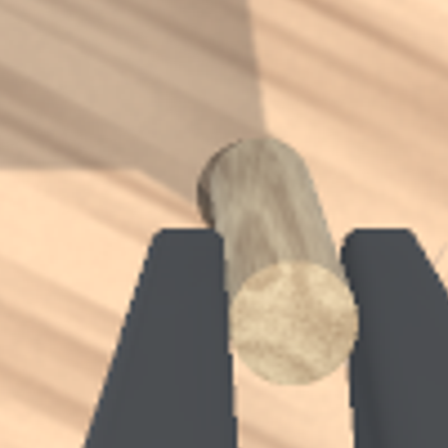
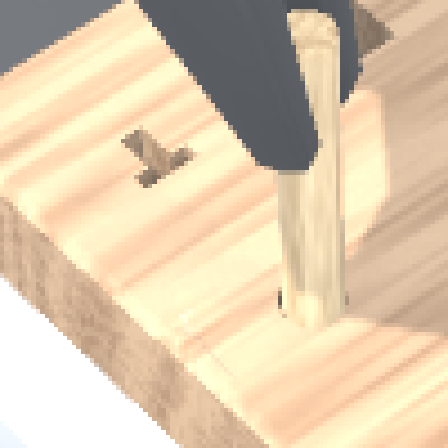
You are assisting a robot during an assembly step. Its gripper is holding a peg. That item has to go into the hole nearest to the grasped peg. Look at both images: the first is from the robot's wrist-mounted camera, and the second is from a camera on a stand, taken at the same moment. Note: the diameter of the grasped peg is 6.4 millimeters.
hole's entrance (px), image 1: x=252, y=194
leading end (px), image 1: x=261, y=188
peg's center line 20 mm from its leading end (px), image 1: x=276, y=252
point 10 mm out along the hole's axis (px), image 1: x=258, y=225
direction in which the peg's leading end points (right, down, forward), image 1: [0.00, -0.22, 0.98]
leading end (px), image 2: x=313, y=304
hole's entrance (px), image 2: x=312, y=299
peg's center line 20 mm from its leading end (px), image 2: x=309, y=166
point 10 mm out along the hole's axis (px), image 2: x=309, y=232
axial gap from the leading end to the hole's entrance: 0.2 mm
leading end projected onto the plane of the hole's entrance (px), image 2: x=313, y=305
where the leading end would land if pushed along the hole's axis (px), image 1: x=261, y=188

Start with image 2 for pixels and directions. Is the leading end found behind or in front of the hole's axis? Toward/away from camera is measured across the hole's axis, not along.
in front
